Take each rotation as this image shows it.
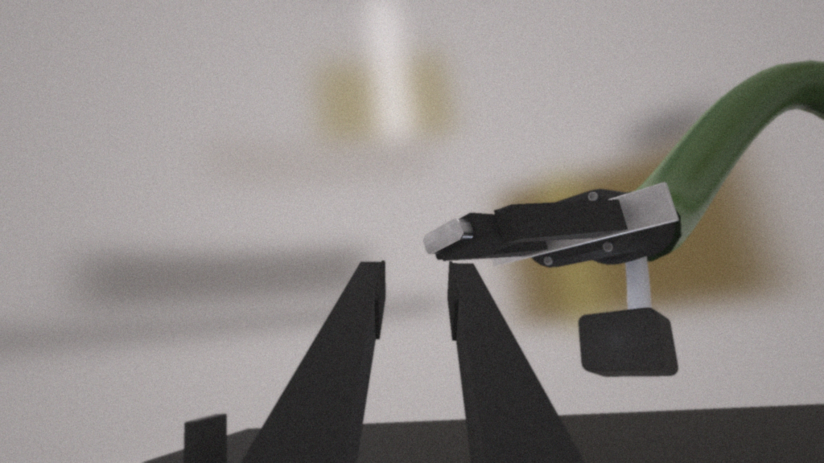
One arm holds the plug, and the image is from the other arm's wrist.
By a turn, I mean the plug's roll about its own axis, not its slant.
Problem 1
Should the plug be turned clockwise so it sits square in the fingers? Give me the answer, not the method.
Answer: yes
